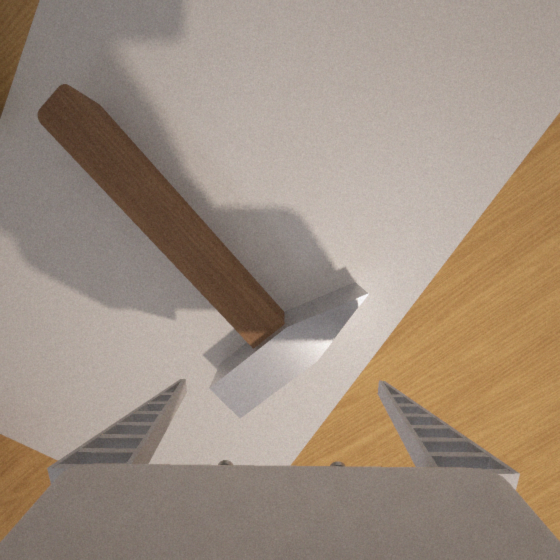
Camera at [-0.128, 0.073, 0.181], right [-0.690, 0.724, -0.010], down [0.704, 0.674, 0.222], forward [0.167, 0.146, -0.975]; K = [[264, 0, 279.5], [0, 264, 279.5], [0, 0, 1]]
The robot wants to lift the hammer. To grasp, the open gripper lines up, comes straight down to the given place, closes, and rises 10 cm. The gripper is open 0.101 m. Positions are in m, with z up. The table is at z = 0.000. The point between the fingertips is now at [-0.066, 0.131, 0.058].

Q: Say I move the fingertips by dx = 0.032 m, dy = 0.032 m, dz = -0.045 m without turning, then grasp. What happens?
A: A finger catches its edge, and pushes it aside.
